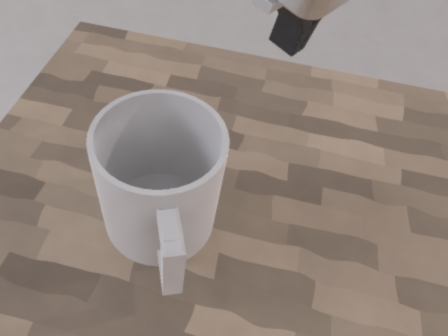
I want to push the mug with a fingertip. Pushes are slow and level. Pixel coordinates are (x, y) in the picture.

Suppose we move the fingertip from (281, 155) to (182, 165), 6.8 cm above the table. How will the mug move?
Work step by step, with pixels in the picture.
In the picture, it goes mostly left.
The center of mass is at (160, 194). Projected to the push's height, it's at (159, 165).
The push's line passes through the center of mass.
Pushing left, through the center of mass, slides it with almost no turn.
Answer: It slides along with almost no turn.
